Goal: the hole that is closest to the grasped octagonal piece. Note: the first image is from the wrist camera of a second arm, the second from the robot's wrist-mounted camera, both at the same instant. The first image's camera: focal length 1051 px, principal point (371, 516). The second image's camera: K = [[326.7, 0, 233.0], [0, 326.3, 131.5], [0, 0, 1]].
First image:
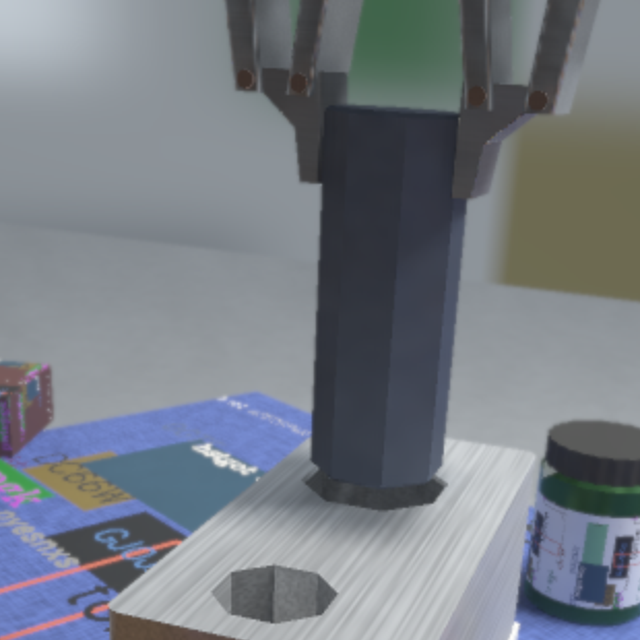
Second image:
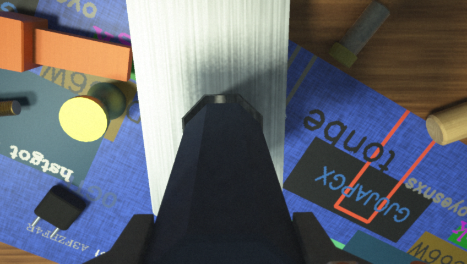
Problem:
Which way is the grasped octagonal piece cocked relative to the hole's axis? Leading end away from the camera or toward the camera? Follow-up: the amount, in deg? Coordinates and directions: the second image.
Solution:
0°
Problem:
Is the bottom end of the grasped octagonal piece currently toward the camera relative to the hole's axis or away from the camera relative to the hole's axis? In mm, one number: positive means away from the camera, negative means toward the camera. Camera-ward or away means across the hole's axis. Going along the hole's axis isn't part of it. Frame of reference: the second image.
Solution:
0.7
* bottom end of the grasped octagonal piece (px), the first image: (376, 466)
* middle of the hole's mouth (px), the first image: (375, 482)
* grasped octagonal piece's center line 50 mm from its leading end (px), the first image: (387, 299)
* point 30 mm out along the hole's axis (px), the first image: (381, 385)
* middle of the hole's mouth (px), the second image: (222, 132)
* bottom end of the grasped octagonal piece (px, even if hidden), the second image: (223, 137)
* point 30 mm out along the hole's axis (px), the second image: (222, 157)
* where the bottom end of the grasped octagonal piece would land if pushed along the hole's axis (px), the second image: (223, 134)
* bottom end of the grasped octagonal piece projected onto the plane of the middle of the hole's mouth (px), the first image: (375, 481)
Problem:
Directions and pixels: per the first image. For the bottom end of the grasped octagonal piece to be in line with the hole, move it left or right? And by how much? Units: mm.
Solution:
0.0 mm
